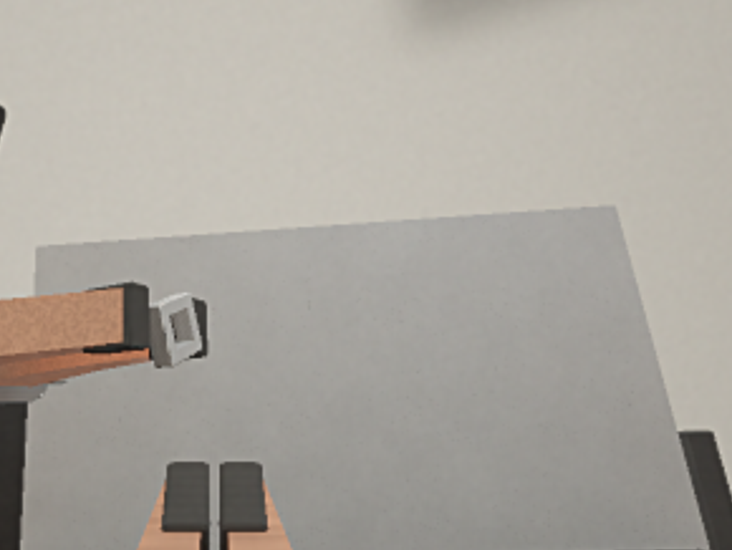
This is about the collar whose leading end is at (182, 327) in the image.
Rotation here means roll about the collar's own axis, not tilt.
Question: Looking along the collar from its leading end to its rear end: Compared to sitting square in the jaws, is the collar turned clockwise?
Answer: no
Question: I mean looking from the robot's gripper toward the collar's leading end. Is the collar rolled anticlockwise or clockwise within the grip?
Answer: clockwise
